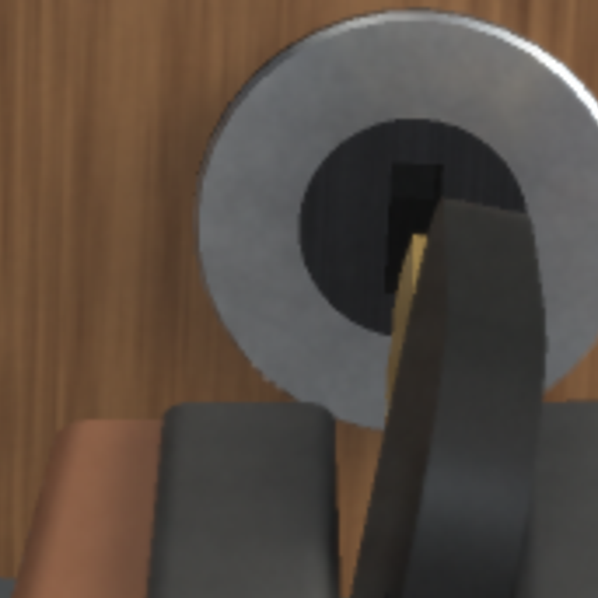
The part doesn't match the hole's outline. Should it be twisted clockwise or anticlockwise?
anticlockwise

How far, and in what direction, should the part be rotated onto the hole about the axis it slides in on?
8 degrees counterclockwise

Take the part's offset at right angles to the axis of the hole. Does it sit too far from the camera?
No.

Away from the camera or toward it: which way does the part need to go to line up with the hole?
away

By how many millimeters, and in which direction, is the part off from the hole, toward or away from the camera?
3 mm toward the camera
